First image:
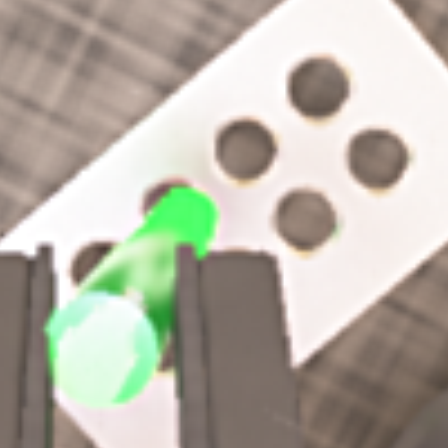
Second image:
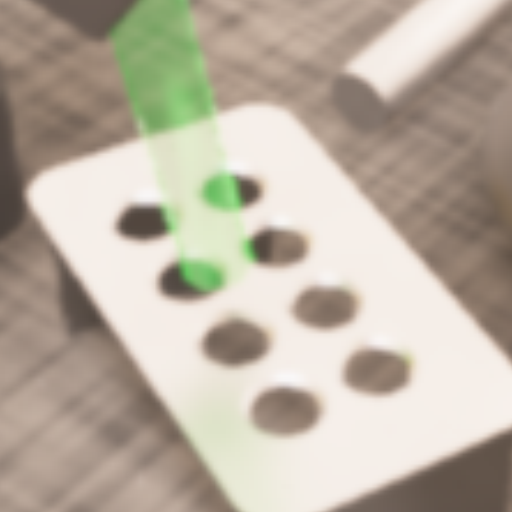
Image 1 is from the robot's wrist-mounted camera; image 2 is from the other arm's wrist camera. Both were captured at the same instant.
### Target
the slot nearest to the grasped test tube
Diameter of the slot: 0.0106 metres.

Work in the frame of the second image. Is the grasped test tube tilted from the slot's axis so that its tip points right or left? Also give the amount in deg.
8° right
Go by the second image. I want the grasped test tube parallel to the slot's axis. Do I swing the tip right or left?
Left
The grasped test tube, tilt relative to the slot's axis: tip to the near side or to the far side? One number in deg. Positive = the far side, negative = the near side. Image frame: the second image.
10
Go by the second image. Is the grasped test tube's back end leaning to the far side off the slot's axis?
No
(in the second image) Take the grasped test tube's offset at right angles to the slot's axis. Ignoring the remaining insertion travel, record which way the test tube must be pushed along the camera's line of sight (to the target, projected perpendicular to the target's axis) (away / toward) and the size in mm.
Toward, 1.3 mm
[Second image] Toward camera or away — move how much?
1.3 mm toward the camera.
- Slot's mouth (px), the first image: (173, 212)
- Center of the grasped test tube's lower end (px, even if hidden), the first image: (187, 218)
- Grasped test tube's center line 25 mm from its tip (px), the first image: (169, 246)
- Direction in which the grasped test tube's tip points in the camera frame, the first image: [0.18, -0.02, 0.98]
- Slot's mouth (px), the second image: (235, 338)
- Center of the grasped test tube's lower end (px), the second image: (218, 266)
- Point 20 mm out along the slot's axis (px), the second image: (231, 243)
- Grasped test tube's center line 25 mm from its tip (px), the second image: (188, 160)
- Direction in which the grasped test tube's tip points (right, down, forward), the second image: [0.05, 0.56, 0.82]
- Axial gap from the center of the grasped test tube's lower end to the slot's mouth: 14.3 mm
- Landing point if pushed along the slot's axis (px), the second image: (221, 332)
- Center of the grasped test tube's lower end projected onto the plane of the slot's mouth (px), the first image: (178, 199)
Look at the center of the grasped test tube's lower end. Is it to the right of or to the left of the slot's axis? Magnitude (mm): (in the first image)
0.7 mm right
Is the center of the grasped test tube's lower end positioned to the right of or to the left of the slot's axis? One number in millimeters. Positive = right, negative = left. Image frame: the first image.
0.7
